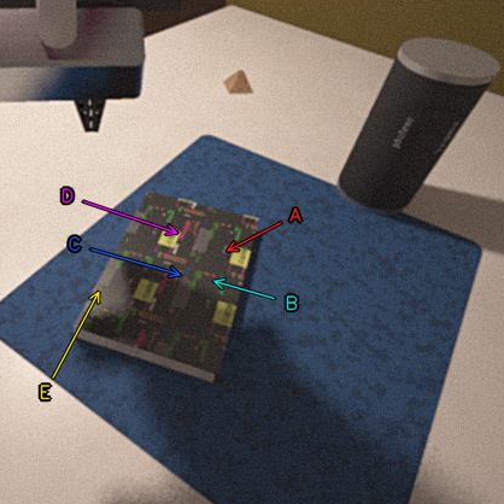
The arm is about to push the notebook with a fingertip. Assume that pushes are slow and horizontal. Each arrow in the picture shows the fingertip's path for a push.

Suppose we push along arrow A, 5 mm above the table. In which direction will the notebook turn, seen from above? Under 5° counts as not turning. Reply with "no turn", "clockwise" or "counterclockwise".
counterclockwise
